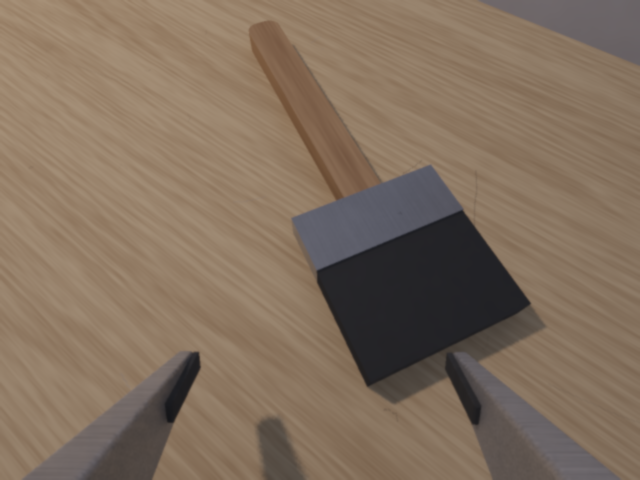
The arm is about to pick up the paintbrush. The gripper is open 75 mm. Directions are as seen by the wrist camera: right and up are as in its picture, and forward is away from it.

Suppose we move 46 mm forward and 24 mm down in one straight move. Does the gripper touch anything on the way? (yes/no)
yes

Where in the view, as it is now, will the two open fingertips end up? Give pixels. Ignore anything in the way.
(233, 384) and (411, 385)

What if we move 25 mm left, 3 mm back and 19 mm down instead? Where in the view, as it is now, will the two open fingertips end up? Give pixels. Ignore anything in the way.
(113, 424) and (364, 426)

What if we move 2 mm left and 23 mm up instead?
(195, 285) and (440, 286)

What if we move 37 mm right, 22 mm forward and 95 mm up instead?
(320, 79) and (528, 79)

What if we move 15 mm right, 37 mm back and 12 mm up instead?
(217, 356) and (569, 358)

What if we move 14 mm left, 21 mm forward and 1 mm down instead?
(179, 345) and (387, 346)

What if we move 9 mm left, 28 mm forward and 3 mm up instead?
(198, 328) and (397, 329)

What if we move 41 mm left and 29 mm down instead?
(68, 453) and (312, 455)
